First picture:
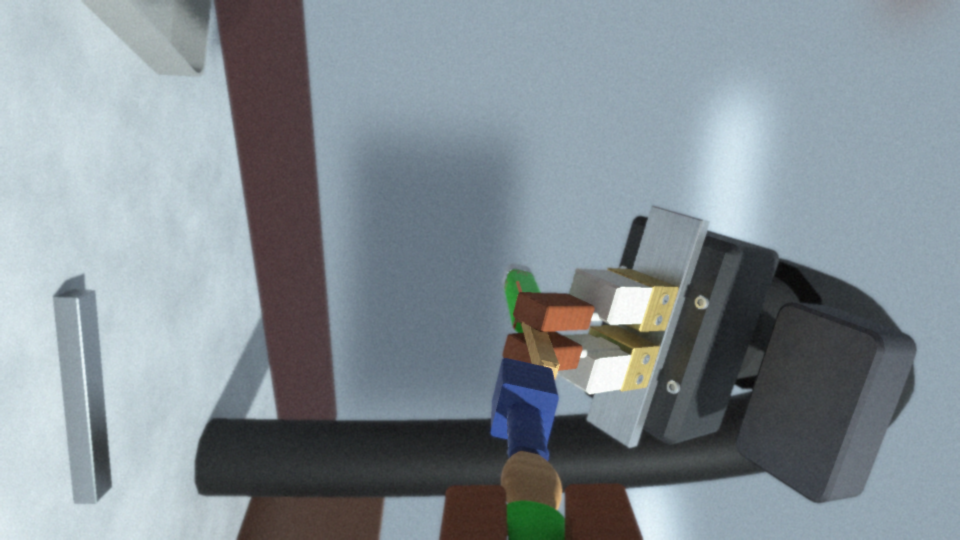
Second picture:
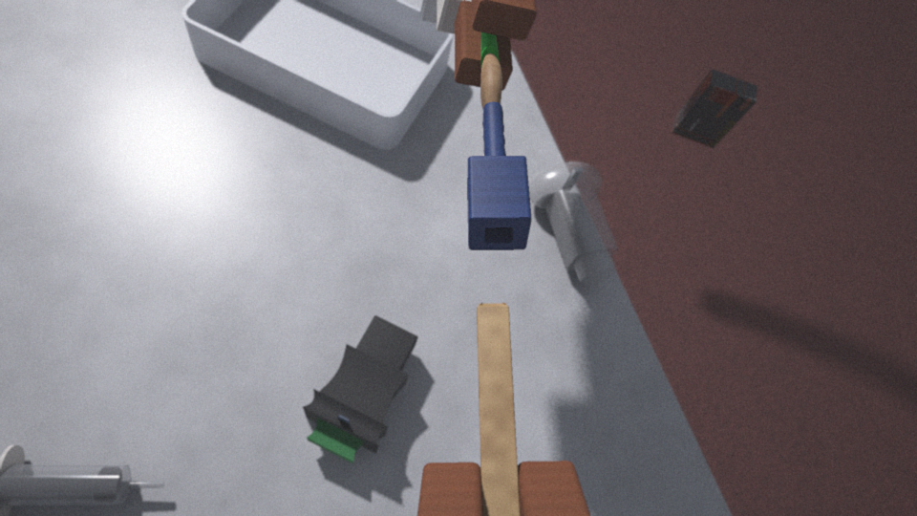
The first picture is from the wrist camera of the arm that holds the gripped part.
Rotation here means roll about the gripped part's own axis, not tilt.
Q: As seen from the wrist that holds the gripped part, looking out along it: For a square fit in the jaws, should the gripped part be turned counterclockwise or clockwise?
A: counterclockwise

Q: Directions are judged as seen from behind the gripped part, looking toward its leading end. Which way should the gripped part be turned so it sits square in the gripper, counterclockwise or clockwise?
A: counterclockwise

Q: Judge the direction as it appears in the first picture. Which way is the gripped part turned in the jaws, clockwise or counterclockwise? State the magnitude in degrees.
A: clockwise, 14°
